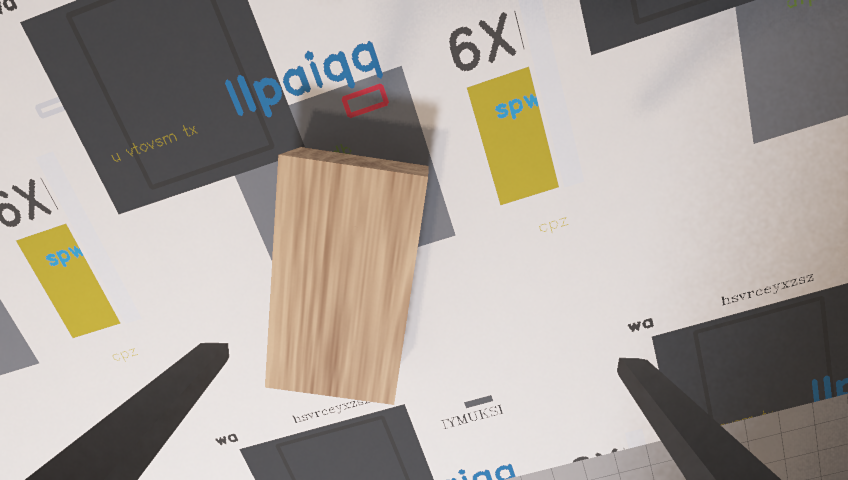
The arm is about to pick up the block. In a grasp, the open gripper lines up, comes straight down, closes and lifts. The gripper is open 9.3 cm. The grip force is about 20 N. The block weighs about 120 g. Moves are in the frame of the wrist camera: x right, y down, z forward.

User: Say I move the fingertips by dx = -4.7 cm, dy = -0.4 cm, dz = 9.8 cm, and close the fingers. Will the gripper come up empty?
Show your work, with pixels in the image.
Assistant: Open fingertips: [213, 289] and [422, 297]
Their height above the table: 2.1 cm
Way in: clear.
The fingers overlap it by 1.2 cm from their tips.
Width at the pads: 5.9 cm
Once gripped, the pads press on it about 10° from head-on.
Weight: about 120 g
Center of mass: [347, 275], 0.8 cm horizontally from the middle of where it's gripped
The pads can hold that.
Answer: No

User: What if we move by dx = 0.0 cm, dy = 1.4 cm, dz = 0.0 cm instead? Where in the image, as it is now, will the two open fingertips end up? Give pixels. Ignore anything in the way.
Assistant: [228, 409] and [617, 424]

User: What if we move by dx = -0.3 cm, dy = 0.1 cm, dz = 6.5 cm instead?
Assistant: [291, 312] and [538, 321]
